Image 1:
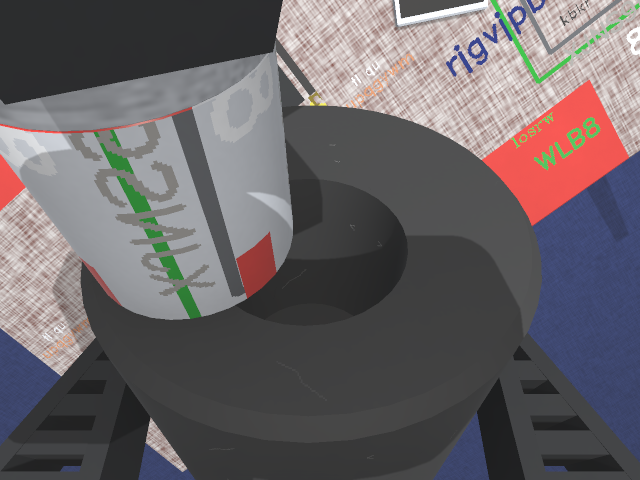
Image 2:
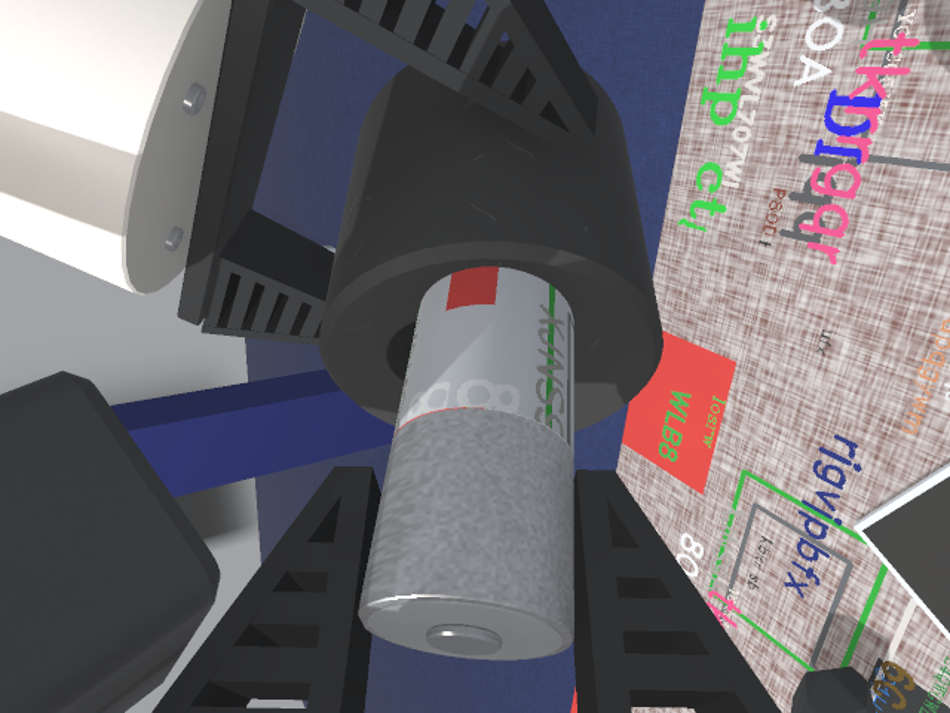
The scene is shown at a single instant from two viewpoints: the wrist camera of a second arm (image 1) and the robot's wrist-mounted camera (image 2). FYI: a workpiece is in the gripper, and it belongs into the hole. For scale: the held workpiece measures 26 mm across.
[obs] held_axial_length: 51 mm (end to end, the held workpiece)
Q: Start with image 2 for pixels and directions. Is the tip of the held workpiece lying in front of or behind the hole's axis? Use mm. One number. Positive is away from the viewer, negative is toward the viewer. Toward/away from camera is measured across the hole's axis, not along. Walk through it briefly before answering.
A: Image 2: tip at (495, 321), hole at (459, 359)
Image 1: tip at (196, 234), hole at (307, 240)
Let g be the gap along the axis, d the offset away from image 2's camera, and s the offset to the right in image 2
s ≈ 6.3 mm
In image 2 it looks -6.7 mm out along the axis: 0.82 g + 0.57 d - 0.02 s = -6.7
In image 1 it looks -14.8 mm across the axis (right is positive): 0.92 d - 0.4 s = -14.8
Solving: g = 1.3 mm, d = -13.3 mm
=> -13.3
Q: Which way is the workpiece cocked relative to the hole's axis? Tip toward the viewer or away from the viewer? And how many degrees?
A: 3° away
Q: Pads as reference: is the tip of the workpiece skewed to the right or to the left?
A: right
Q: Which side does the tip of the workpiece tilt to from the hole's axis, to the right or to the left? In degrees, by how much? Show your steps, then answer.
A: Tip at (495, 321)
50 mm back along its center line: (464, 634)
If it were straight, that would be at (495, 641)
The difference has a component of 31.5 px to the left
At about 8.24 px/mm, that's 31.5 / 8.24 = 3.8 mm
Its back end leans asin(3.8 / 50) = 4° that way, so its tip points to the right
=> 4° right
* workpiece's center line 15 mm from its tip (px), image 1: (162, 144)
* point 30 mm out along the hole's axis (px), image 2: (453, 514)
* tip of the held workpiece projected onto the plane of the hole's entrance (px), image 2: (495, 315)
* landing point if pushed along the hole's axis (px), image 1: (198, 241)
